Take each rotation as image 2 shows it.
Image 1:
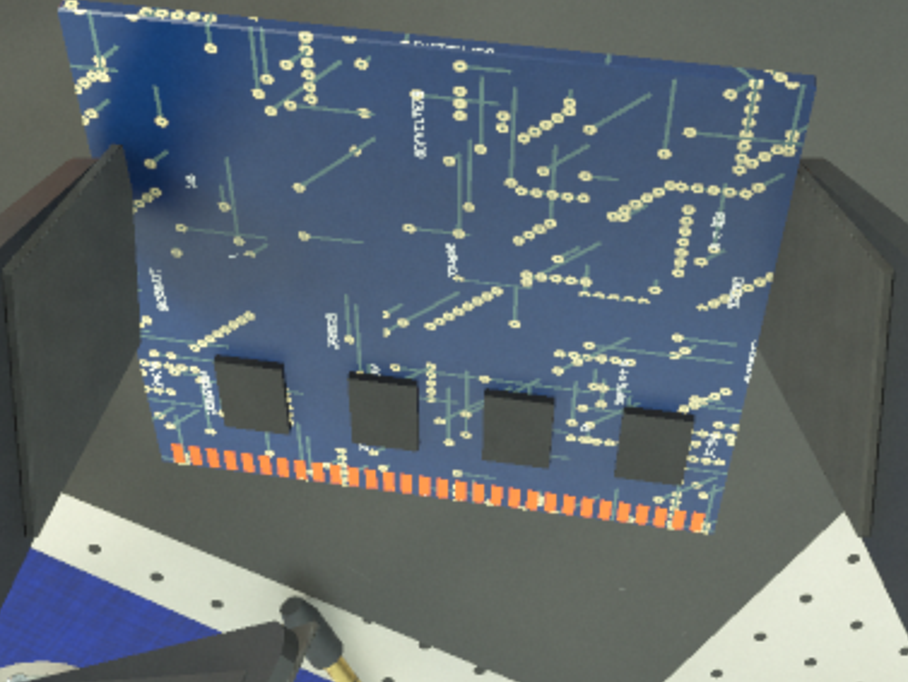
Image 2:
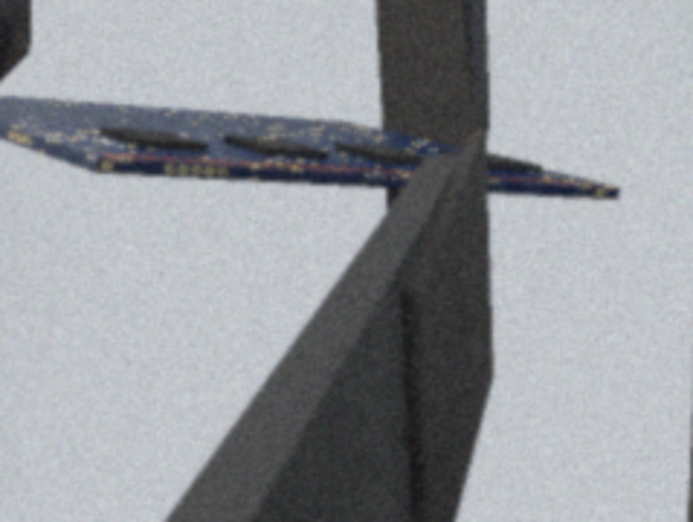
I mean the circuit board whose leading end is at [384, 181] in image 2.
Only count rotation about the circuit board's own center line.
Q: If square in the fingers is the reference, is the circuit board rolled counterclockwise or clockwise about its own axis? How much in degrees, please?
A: 8.9° counterclockwise
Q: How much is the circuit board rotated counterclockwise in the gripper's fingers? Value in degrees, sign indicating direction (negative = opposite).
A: 8.9
